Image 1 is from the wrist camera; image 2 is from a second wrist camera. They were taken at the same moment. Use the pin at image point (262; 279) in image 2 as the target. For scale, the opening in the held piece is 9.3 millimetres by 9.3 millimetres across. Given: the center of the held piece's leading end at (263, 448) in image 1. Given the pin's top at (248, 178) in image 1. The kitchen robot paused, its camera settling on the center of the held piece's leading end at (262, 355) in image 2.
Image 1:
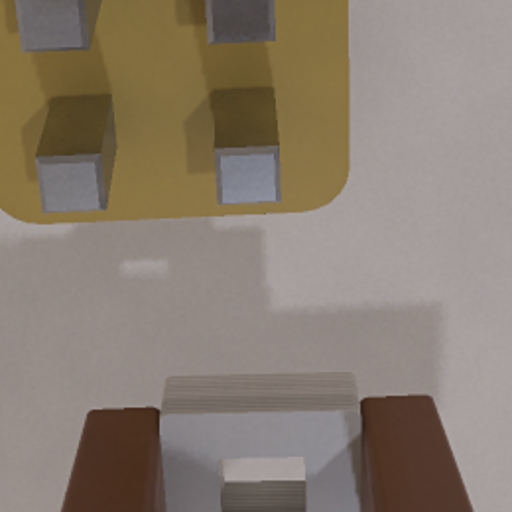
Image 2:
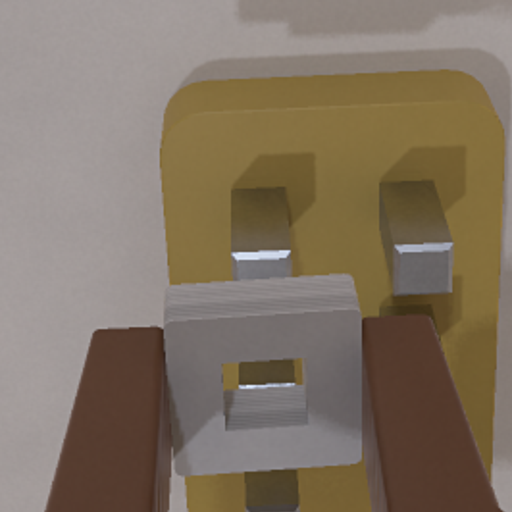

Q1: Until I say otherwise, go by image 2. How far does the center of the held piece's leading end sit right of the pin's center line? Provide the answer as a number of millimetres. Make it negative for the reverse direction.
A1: -0.4

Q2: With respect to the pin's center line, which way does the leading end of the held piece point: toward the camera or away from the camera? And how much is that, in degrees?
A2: 1 degree toward

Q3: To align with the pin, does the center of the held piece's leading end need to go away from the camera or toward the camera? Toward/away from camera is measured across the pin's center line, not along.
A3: away

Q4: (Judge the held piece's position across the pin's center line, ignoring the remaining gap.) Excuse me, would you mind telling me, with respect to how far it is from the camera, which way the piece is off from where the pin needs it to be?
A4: Too near the camera

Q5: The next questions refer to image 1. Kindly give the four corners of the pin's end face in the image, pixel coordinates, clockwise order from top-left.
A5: (220, 156), (274, 153), (275, 200), (222, 202)

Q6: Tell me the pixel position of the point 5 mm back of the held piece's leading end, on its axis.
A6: (263, 479)

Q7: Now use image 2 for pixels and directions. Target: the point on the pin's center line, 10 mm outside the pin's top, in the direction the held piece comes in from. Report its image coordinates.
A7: (264, 320)

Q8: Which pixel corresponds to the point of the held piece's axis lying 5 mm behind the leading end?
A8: (264, 383)

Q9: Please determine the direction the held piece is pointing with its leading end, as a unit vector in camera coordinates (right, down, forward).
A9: [-0.06, -0.38, 0.92]

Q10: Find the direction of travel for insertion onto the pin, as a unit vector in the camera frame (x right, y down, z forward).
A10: [-0.02, -0.37, 0.93]

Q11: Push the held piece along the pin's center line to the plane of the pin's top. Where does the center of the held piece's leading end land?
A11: (255, 194)

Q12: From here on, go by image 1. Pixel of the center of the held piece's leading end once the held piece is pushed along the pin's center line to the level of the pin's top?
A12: (255, 269)
